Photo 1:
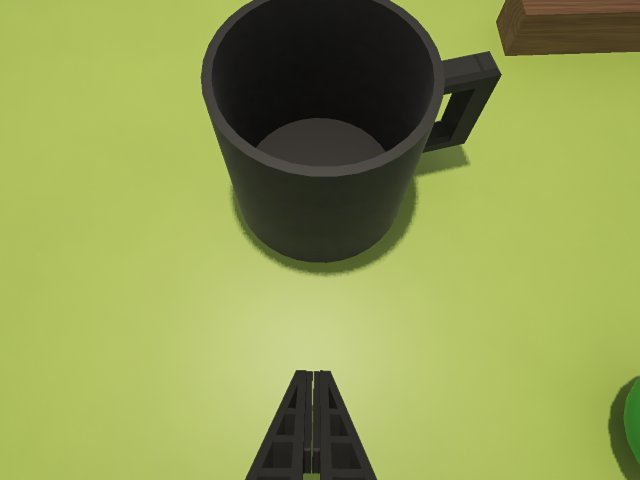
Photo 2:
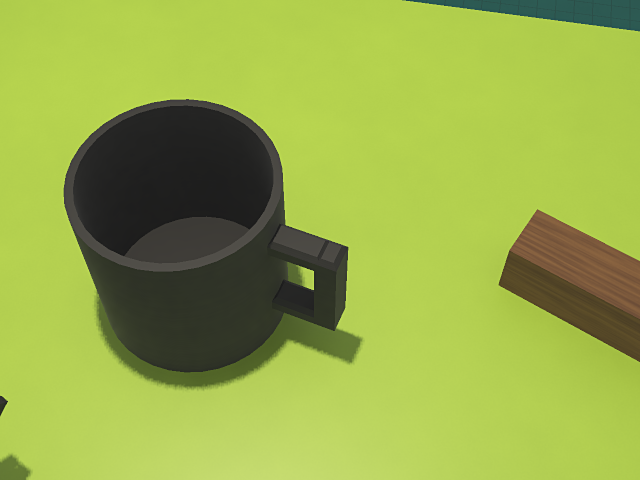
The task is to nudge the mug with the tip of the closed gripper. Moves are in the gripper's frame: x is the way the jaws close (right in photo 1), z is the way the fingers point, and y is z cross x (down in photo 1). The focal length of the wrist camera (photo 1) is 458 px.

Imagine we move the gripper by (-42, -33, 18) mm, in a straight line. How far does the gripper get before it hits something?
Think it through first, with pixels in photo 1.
Path of the gripper's tip: (313, 380) to (191, 262)
Height above the table: 48 mm to 54 mm
Nothing is in the way.
Answer: All the way

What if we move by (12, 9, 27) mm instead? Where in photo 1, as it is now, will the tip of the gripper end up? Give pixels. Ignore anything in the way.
(344, 361)

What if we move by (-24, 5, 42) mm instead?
(254, 332)
